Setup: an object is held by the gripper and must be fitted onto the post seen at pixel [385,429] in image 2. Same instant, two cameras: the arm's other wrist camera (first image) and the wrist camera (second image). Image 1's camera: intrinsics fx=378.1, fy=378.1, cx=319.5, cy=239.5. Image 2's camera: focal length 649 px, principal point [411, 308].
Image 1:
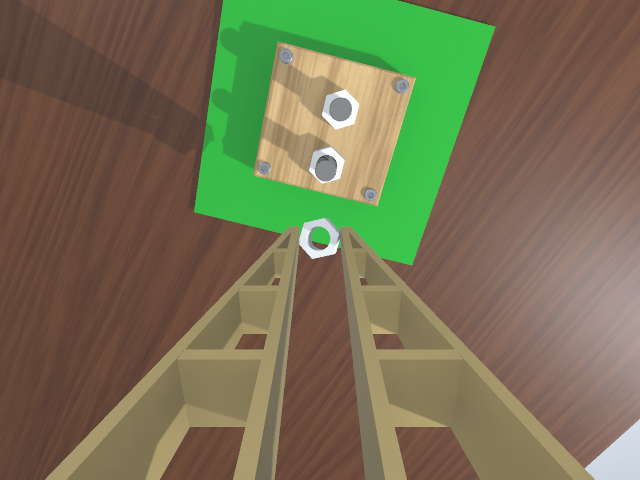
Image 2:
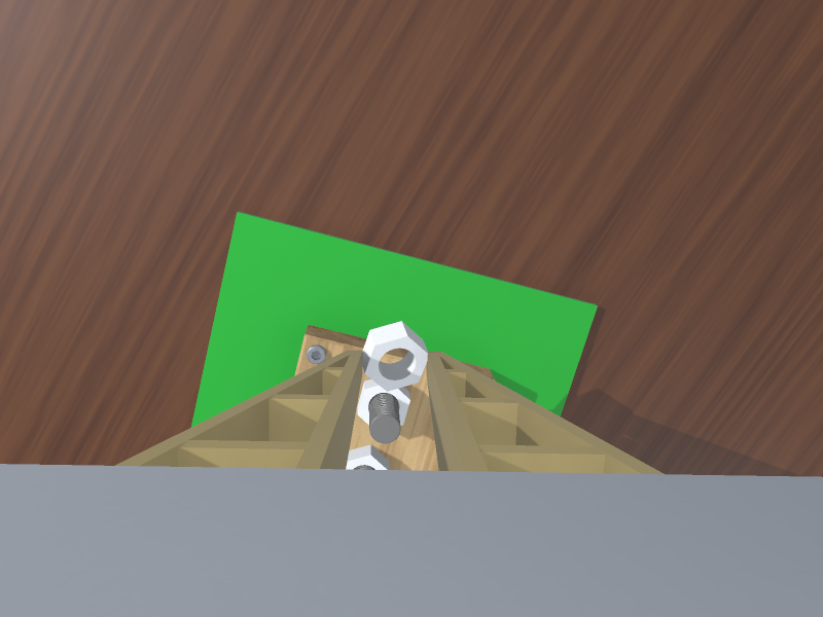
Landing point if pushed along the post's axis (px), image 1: [322, 232]
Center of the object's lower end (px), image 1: [322, 237]

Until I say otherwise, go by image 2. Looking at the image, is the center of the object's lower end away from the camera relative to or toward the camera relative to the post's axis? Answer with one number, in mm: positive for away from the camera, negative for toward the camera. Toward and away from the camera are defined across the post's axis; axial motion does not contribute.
-28.6

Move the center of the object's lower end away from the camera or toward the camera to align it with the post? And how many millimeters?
Away, 28.6 mm
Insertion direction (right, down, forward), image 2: [-0.06, -0.22, 0.97]
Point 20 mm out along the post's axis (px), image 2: [386, 458]
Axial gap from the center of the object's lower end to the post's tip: 8.9 mm
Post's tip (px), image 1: [325, 171]
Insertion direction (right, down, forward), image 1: [0.04, -0.32, 0.95]
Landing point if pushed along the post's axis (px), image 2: [390, 339]

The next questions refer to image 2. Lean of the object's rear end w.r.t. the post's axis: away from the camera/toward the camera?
Away
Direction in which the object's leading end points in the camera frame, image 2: [-0.21, -0.48, 0.85]
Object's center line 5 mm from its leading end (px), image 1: [319, 238]
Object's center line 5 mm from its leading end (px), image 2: [394, 357]
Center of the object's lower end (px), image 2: [391, 347]

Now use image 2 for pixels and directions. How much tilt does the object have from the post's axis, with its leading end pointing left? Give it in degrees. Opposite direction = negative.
8

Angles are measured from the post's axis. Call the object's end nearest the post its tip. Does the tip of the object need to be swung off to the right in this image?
Yes.
